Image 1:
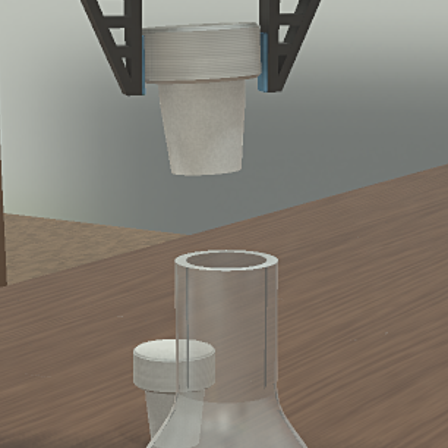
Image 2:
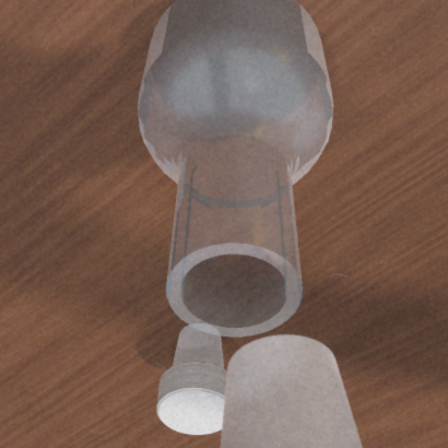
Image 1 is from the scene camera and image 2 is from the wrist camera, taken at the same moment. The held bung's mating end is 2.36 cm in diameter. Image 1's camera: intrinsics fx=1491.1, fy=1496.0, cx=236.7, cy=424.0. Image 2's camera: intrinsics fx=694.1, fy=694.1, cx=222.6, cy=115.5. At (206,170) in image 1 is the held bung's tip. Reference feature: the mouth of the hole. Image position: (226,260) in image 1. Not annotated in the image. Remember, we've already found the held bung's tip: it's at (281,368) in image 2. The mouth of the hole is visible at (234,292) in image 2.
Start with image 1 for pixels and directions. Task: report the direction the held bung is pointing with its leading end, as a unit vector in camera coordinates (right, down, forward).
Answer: [0.05, 0.96, 0.28]

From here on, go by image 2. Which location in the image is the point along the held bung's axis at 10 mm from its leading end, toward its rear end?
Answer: (287,421)

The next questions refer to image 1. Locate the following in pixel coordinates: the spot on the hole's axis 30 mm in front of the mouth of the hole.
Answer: (226,156)

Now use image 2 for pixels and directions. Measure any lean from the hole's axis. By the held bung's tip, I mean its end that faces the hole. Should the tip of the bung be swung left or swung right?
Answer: It should be swung right.

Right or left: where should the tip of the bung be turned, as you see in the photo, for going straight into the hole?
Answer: right

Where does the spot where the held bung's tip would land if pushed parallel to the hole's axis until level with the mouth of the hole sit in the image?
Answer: (275,255)

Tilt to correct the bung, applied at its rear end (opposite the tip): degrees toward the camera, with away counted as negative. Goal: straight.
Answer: 2°

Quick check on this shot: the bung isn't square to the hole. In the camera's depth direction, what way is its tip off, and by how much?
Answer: Toward the camera, 2°

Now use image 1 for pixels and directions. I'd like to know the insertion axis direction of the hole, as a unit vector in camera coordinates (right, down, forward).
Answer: [0.00, 0.95, 0.30]

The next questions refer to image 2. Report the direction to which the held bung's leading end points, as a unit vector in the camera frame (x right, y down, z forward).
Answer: [-0.02, -0.59, 0.81]

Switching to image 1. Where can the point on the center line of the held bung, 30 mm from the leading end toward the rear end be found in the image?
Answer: (200,59)

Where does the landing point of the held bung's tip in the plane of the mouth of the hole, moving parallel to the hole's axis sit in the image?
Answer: (207,269)

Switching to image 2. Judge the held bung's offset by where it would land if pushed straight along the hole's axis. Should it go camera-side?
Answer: No.

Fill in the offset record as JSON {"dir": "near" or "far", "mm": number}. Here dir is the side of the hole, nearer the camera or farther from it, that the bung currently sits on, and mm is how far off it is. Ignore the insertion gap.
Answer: {"dir": "near", "mm": 11.3}

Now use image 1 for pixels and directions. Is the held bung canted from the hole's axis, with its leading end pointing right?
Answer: yes

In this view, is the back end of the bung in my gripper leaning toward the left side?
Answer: Yes
